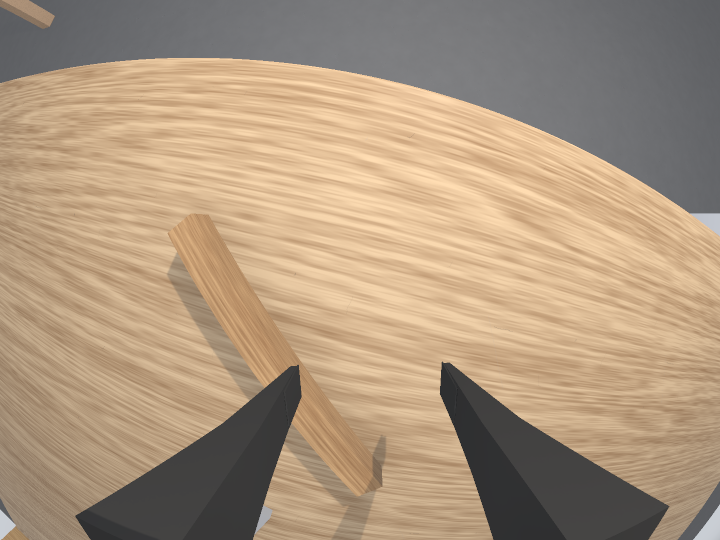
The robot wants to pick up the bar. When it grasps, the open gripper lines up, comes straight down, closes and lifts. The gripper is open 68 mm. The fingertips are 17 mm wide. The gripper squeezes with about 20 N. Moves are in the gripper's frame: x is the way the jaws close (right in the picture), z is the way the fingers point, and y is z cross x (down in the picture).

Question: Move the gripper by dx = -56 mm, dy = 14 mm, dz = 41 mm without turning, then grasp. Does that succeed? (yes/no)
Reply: yes

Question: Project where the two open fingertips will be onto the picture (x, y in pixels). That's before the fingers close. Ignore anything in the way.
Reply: [231, 368] and [334, 371]

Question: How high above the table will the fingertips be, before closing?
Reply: 13 mm
